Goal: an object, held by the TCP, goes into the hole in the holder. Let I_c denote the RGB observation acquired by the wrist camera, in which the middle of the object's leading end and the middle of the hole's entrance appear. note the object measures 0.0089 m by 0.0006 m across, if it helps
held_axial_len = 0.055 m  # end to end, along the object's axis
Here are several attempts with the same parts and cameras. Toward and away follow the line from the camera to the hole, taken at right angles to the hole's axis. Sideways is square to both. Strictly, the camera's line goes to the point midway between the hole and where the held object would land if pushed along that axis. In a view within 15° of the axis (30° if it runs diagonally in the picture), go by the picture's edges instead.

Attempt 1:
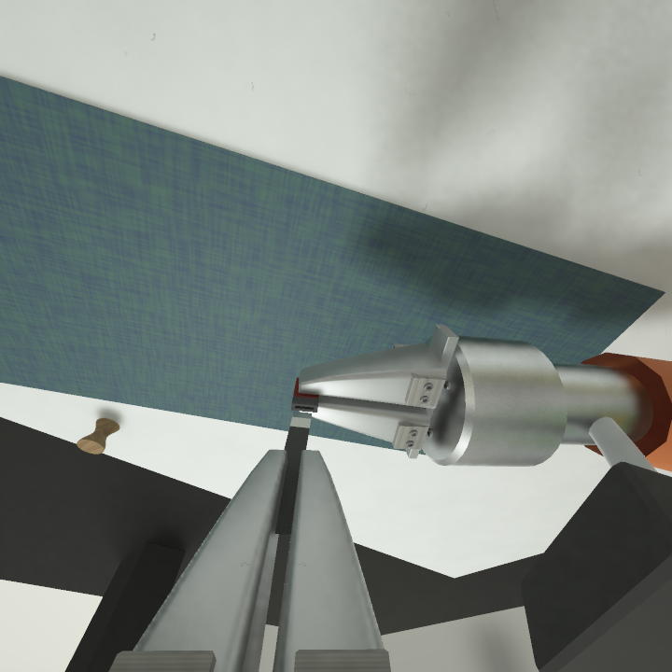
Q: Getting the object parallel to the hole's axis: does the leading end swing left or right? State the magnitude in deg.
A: Left, 3°
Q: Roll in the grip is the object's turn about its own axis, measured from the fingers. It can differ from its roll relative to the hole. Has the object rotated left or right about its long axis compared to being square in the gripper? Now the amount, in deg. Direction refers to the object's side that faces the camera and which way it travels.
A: Right, 4°
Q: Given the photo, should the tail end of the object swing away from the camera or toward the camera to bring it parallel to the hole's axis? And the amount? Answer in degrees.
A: 0°
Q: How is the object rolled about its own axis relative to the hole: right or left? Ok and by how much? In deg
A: Left, 1°
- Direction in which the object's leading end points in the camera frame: [0.03, -0.42, 0.91]

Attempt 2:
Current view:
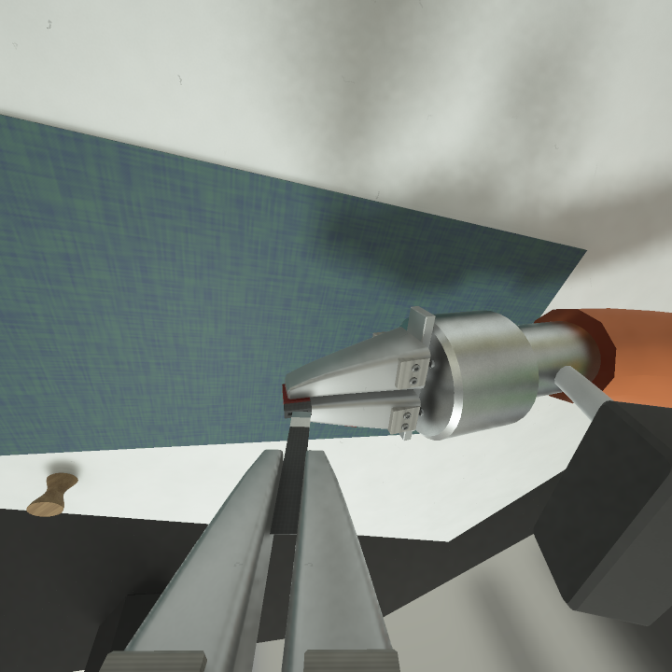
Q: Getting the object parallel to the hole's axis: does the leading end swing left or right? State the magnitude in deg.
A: Left, 12°
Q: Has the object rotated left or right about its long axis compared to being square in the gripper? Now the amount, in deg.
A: 0°
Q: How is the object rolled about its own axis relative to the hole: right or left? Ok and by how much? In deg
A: 0°
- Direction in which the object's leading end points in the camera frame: [-0.01, -0.43, 0.90]

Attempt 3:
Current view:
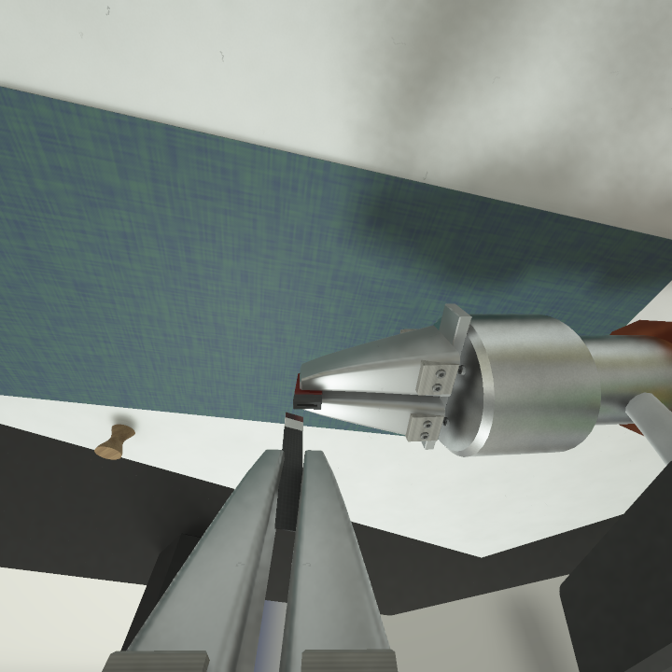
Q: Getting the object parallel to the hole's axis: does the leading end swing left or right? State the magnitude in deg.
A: Right, 4°
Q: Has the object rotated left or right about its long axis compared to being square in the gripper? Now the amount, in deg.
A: Right, 22°
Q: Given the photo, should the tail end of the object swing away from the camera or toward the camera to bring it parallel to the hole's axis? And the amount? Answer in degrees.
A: Away, 6°
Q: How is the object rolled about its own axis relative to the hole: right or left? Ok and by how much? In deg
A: Right, 22°
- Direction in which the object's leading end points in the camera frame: [-0.11, -0.38, 0.92]

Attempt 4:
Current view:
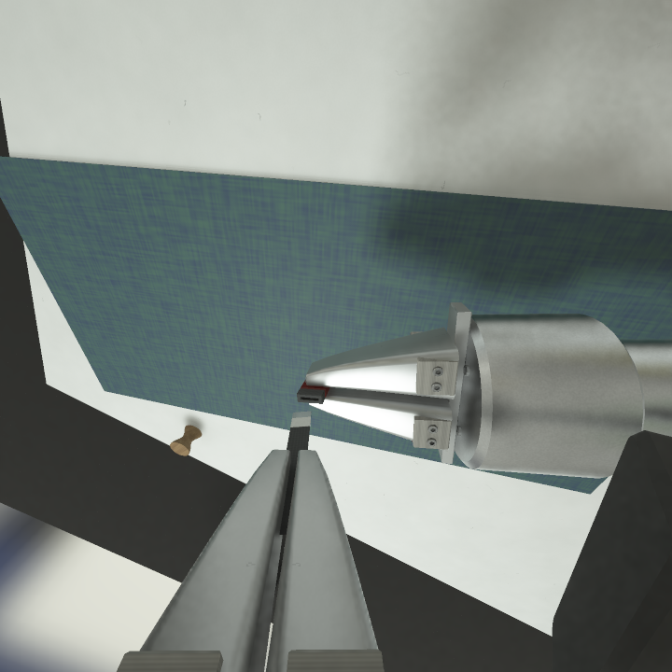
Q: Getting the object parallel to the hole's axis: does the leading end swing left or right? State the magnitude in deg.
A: Right, 14°
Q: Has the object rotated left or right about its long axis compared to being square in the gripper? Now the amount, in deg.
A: Left, 7°
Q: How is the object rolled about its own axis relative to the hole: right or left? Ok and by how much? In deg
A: Left, 1°
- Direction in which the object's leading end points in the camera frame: [-0.01, -0.43, 0.90]

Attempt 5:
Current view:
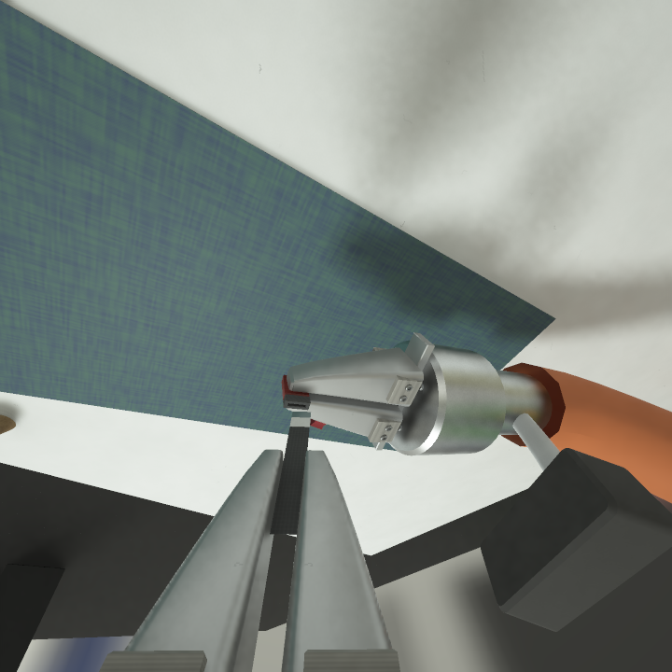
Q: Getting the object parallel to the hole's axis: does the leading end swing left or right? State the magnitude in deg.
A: Left, 11°
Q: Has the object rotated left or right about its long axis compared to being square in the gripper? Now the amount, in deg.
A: 0°
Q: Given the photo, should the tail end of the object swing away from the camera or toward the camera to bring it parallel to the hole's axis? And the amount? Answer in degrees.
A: Away, 3°
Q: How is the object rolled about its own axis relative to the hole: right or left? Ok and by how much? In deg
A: Left, 15°
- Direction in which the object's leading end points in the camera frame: [-0.01, -0.43, 0.90]

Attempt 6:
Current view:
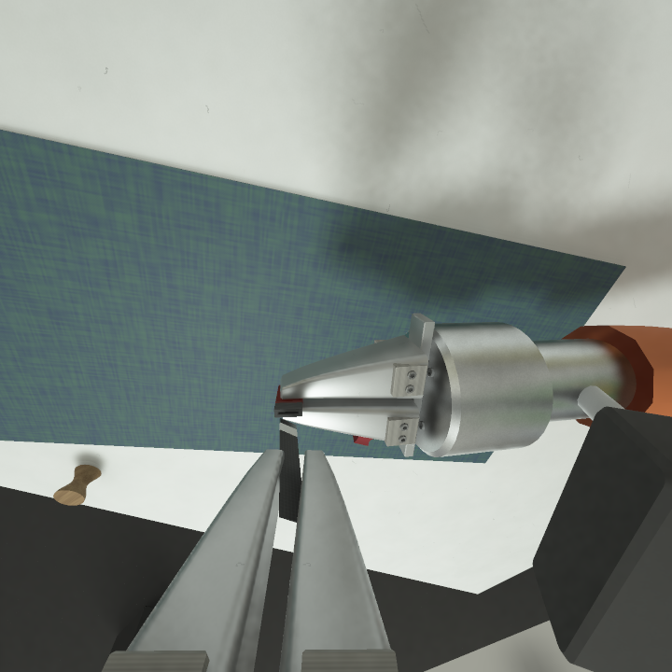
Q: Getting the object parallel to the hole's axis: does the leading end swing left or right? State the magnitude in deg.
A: Right, 5°
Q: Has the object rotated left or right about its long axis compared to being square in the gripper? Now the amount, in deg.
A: Right, 30°
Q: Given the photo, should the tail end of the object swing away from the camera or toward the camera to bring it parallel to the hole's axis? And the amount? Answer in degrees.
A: Away, 7°
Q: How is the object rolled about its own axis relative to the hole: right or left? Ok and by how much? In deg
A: Right, 31°
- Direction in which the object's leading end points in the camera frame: [-0.19, -0.25, 0.95]
